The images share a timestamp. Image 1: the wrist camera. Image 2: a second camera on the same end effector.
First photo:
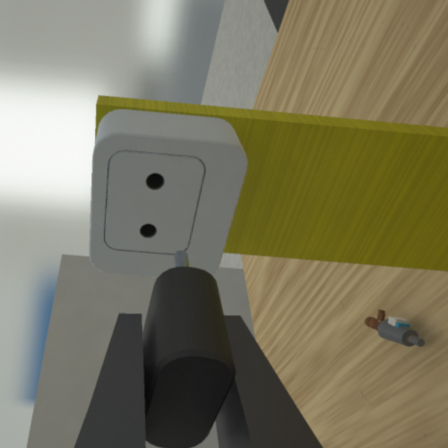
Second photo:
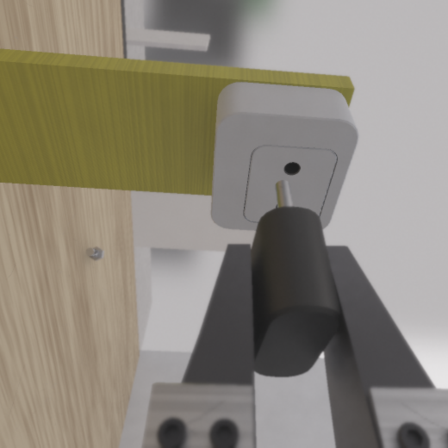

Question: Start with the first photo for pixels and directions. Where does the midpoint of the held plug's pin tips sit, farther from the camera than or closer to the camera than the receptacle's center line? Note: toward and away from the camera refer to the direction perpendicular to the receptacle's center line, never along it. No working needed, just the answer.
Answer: farther

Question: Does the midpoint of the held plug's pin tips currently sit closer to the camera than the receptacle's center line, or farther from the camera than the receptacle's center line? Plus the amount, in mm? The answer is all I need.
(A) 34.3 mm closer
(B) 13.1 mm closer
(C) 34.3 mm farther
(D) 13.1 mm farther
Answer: D

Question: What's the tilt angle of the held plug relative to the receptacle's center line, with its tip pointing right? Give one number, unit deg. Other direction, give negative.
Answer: 1

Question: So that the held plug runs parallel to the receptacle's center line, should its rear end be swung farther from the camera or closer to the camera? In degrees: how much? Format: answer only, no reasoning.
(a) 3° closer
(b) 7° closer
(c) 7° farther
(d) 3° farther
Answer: d

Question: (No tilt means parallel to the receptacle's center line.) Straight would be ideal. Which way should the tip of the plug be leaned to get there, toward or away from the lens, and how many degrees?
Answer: Toward the lens, 3°

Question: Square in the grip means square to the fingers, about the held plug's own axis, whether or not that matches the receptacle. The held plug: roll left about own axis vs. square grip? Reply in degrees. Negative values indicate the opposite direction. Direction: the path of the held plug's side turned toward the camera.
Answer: -8

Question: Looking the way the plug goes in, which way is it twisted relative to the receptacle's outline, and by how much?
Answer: Clockwise, 3°
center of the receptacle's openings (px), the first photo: (151, 207)
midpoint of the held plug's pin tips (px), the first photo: (173, 280)
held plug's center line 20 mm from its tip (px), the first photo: (177, 325)
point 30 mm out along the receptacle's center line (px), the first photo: (153, 262)
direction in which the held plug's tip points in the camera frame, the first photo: [0.05, -0.59, 0.80]
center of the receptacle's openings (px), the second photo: (287, 188)
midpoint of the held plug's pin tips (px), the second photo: (275, 206)
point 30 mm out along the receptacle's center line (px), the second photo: (296, 250)
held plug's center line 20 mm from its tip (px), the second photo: (281, 258)
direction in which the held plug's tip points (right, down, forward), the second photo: [-0.01, -0.71, 0.70]
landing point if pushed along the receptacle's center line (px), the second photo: (271, 162)
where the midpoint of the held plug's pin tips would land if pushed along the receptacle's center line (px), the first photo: (169, 238)
